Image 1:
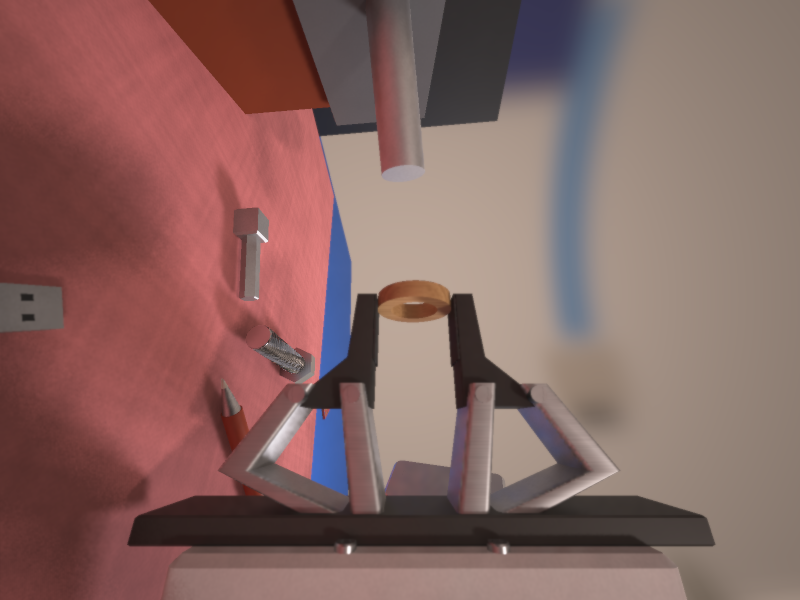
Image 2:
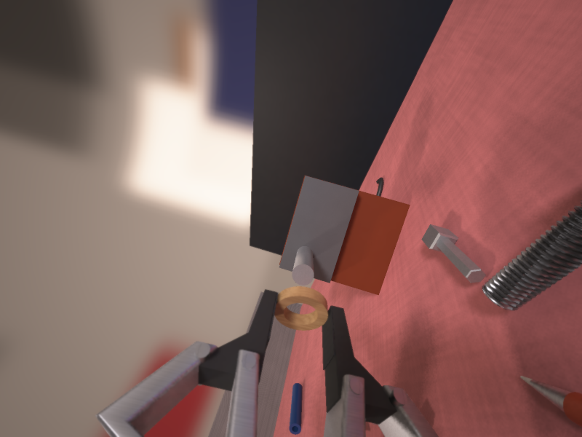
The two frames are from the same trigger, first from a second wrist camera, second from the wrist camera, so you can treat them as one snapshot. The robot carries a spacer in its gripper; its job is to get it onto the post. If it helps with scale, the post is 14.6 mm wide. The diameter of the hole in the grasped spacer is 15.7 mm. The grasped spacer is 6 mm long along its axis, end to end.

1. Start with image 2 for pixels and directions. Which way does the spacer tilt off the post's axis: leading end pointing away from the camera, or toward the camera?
Toward
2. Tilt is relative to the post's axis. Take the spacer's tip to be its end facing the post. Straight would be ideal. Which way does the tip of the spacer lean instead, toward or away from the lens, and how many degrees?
Toward the lens, 26°
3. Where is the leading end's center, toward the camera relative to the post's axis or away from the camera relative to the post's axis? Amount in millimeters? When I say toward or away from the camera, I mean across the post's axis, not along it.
0.7 mm toward
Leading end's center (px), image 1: (413, 295)
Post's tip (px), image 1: (403, 174)
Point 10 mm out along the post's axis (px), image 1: (406, 204)
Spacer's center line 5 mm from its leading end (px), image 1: (414, 309)
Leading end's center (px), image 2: (301, 303)
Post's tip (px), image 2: (303, 274)
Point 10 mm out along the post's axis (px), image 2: (302, 280)
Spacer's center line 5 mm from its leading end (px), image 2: (300, 313)
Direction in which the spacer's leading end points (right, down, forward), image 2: [0.10, -0.52, 0.85]
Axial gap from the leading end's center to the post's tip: 41.2 mm
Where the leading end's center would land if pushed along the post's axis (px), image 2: (303, 273)
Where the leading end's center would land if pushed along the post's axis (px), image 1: (402, 175)
